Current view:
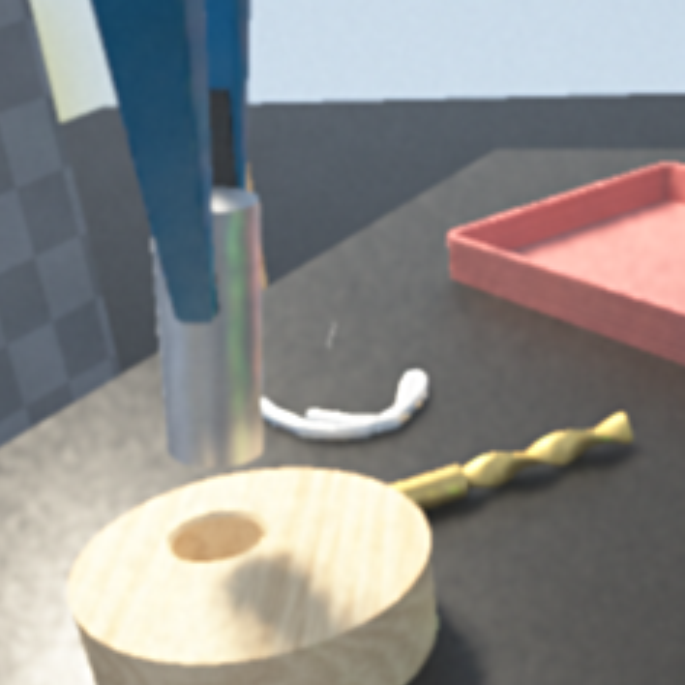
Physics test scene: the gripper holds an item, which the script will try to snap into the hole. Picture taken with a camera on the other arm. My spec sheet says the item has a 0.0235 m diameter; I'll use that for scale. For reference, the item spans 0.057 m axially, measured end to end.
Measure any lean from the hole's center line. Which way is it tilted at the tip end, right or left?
left
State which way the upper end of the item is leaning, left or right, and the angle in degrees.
Right, 8.1 degrees
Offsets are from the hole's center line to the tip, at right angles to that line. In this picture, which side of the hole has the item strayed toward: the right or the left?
It has strayed toward the right.
